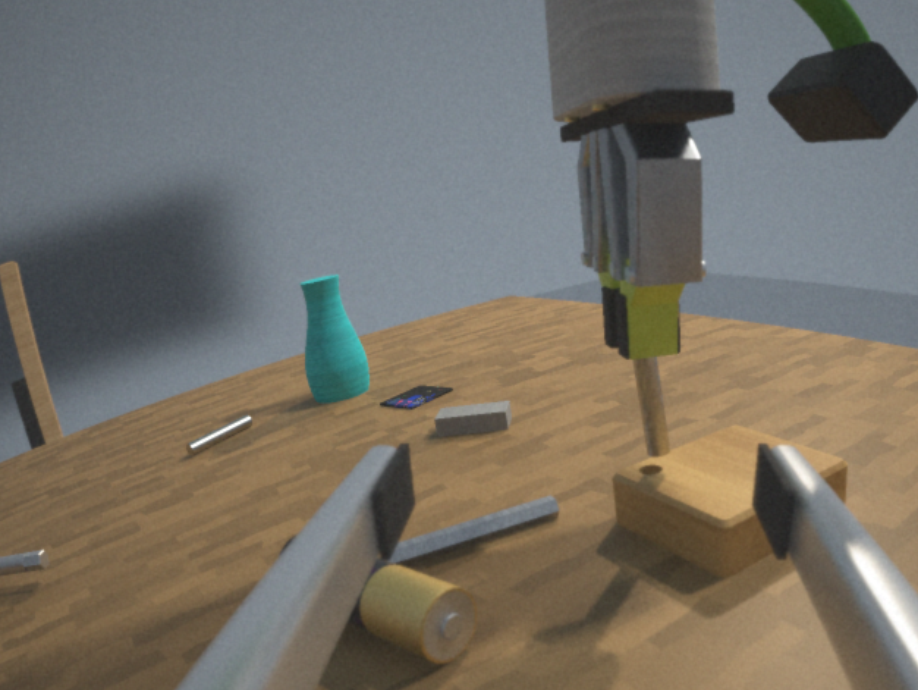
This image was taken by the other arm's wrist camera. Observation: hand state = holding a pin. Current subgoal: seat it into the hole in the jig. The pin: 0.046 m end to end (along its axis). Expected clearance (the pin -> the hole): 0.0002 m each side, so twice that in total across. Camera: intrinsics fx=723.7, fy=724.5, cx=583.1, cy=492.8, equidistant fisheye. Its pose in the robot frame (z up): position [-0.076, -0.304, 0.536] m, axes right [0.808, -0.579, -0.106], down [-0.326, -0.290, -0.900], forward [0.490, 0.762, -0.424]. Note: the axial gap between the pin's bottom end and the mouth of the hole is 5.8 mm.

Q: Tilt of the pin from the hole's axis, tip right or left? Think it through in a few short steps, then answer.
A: Tip at (658, 452)
30 mm back along its center line: (645, 366)
If it were straight, that would be at (652, 364)
The difference has a component of 6.5 px left
At about 3.15 px/mm, that's 6.5 / 3.15 = 2.1 mm
Its upper end leans asin(2.1 / 30) = 4° that way, so its tip points right
Final answer: right
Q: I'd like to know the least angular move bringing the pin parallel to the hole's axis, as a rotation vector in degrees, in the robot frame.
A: [1, 4, 0]
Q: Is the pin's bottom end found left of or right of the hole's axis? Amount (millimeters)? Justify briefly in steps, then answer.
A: Tip at (658, 452), hole at (650, 469)
Gap along the axis ≈ 5.8 mm
Pushed straight in, it lands at (659, 468)
Its miss has a component of 9.3 px right
Scale that way ≈ 2.98 px/mm
Offset = 9.3 / 2.98 = 3.1 mm
Final answer: right, 3.1 mm
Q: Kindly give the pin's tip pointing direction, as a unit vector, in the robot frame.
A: [0.07, -0.03, -1.00]
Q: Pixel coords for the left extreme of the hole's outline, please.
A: (638, 470)
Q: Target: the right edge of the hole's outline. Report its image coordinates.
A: (662, 468)
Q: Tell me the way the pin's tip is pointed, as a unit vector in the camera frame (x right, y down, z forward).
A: [0.18, 0.88, 0.44]
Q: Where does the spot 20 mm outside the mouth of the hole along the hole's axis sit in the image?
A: (646, 413)
